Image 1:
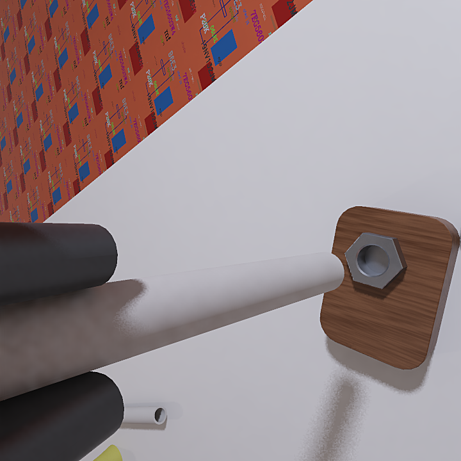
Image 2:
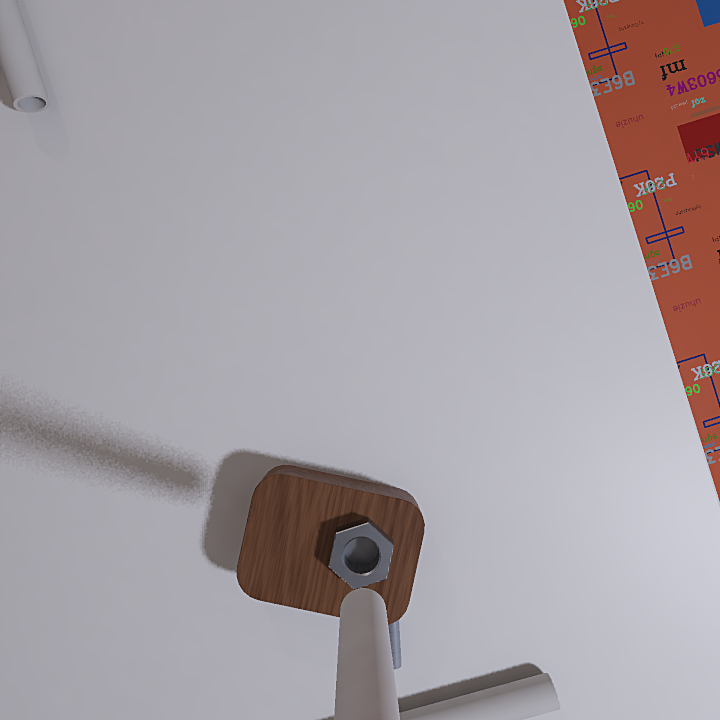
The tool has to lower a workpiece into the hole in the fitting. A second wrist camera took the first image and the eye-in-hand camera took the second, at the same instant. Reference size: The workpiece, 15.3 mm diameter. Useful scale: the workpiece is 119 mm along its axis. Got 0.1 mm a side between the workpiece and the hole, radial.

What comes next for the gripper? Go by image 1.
It's lined up and straight, so slide it straight in.

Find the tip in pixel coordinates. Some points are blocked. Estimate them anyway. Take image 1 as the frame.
x=325, y=271

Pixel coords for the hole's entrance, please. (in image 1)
x=371, y=260

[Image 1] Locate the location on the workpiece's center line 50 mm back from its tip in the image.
x=247, y=289

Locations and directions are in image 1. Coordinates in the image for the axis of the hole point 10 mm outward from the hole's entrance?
x=364, y=262

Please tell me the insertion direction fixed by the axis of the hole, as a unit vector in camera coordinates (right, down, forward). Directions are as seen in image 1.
[0.65, -0.02, 0.76]

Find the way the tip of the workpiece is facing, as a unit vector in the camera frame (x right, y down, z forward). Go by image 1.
[0.65, -0.02, 0.76]

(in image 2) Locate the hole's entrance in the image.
x=361, y=556

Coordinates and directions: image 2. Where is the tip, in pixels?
x=363, y=610

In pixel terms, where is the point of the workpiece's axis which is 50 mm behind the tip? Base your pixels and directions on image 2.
x=366, y=702

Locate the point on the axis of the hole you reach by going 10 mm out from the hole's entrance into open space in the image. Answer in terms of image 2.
x=361, y=564

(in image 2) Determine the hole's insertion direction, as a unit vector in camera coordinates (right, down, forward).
[-0.01, 0.00, 1.00]

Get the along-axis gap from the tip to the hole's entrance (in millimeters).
52.1 mm

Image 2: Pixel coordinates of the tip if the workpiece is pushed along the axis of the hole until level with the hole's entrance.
x=361, y=556

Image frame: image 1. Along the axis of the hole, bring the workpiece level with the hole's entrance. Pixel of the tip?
x=371, y=260
